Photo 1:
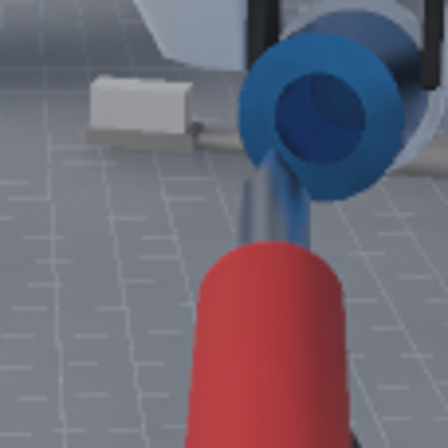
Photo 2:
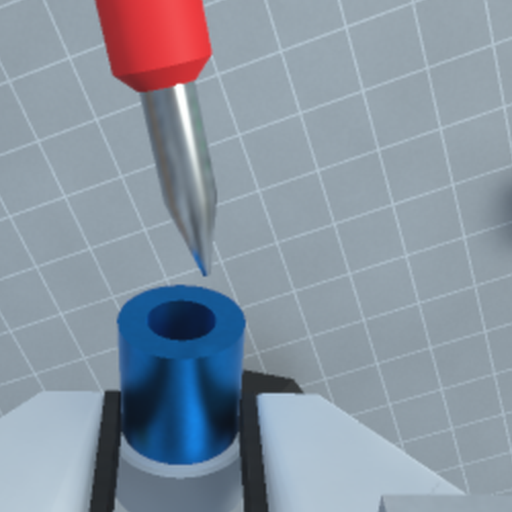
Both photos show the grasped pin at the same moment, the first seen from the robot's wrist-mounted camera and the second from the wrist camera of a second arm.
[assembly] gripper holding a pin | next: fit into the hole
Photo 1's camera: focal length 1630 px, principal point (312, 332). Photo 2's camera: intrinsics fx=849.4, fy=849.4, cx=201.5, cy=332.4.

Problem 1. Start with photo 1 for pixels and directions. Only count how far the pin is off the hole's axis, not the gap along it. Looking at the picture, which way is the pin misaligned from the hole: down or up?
Down

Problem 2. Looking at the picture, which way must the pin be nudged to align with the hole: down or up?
Up

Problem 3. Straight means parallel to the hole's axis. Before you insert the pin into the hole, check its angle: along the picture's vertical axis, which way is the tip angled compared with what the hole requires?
Up

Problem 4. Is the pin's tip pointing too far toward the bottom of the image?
No

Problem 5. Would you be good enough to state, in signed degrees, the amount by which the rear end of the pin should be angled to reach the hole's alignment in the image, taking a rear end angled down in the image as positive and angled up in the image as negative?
-15°

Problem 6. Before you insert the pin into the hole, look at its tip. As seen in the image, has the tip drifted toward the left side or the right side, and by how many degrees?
The left side, 12 degrees

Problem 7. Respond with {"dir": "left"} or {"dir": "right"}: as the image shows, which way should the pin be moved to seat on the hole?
{"dir": "right"}

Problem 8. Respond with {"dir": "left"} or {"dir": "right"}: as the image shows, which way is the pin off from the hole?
{"dir": "left"}

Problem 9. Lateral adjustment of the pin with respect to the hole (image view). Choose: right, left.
Right
